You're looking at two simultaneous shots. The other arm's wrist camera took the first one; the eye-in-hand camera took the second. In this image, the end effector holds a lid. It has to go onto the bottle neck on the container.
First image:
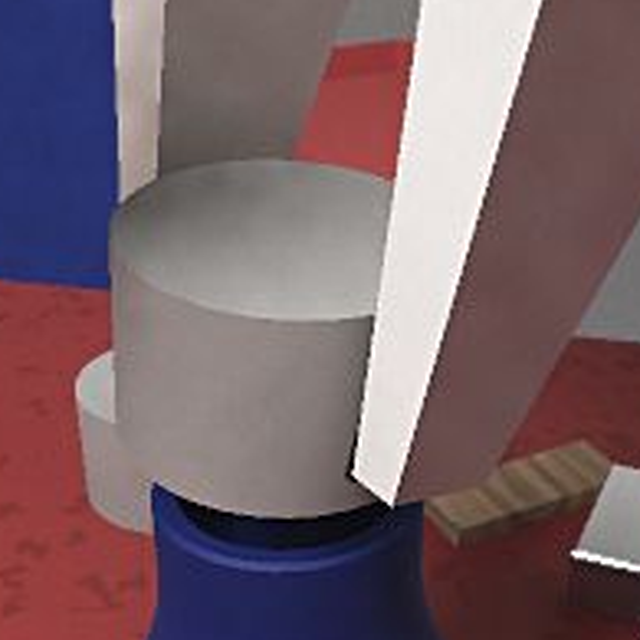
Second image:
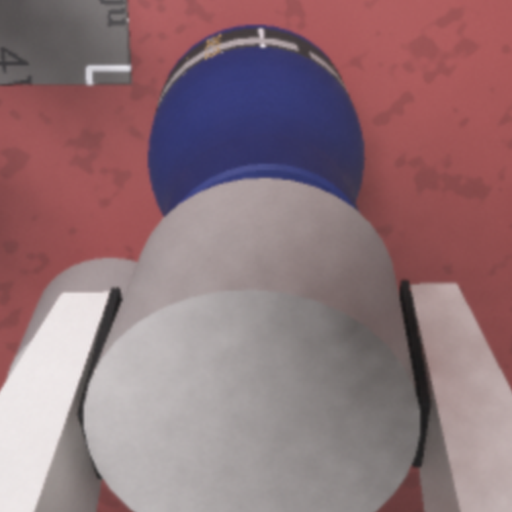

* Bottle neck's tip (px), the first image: (288, 483)
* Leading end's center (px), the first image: (279, 417)
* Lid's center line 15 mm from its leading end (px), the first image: (285, 313)
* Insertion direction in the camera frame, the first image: [-0.03, 0.88, 0.48]
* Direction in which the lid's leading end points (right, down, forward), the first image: [-0.10, 0.84, 0.54]
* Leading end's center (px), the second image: (266, 293)
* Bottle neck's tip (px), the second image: (264, 260)
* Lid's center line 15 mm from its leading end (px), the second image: (259, 364)
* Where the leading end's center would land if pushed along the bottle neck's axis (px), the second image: (263, 255)
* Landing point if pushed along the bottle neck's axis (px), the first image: (281, 486)
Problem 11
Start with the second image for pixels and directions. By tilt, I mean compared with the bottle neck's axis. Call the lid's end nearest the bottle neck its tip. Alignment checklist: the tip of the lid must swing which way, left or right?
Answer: left
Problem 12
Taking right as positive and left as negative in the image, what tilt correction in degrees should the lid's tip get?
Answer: -6°
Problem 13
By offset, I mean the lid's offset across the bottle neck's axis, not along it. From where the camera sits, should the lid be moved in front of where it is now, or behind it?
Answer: behind
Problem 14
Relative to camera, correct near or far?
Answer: Far
